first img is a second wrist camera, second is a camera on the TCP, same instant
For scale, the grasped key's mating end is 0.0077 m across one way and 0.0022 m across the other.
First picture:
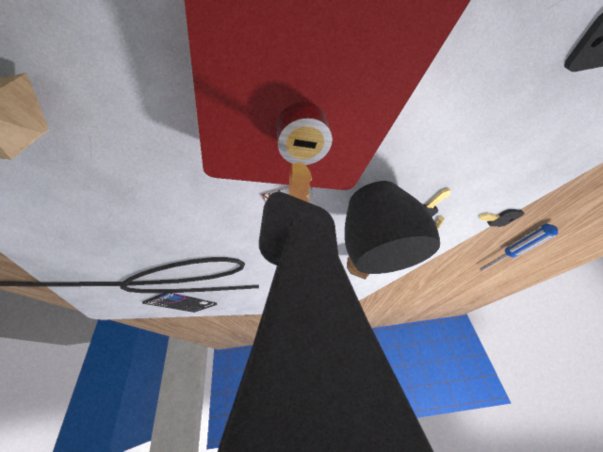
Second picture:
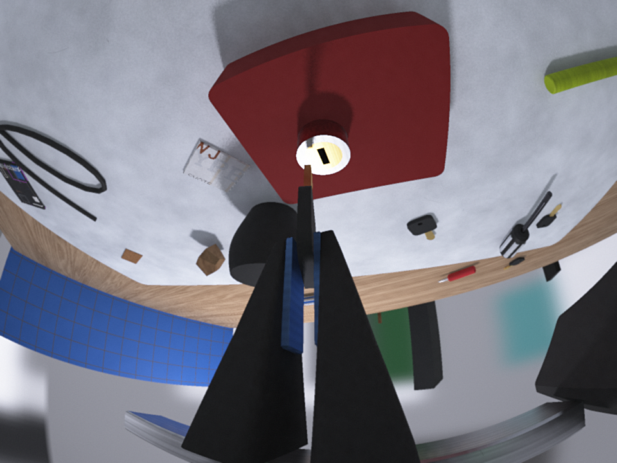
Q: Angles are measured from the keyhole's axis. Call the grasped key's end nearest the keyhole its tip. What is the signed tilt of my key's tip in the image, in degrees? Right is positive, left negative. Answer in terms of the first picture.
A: 6.1°

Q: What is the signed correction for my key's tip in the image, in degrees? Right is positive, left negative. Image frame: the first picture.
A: -6.1°

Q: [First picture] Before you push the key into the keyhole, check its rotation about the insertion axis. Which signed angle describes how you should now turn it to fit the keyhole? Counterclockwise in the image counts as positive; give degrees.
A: +14.8°

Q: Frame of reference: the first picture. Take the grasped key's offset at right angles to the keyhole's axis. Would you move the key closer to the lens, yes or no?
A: Yes

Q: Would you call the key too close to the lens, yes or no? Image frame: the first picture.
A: No

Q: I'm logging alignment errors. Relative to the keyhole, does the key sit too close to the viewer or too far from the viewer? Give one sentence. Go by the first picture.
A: It sits too far from the viewer.

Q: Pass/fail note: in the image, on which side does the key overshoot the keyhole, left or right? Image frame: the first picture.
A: Left

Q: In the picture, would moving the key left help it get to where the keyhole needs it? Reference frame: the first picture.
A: No

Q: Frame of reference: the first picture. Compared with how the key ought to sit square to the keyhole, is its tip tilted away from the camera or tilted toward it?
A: Away from the camera

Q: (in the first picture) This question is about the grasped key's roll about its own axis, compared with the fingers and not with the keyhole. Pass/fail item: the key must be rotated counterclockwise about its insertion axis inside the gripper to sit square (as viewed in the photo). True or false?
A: True

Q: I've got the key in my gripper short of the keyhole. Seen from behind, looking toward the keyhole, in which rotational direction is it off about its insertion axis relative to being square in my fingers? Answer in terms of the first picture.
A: Clockwise

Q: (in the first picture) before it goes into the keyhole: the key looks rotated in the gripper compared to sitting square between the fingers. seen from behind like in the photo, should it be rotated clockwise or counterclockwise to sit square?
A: counterclockwise
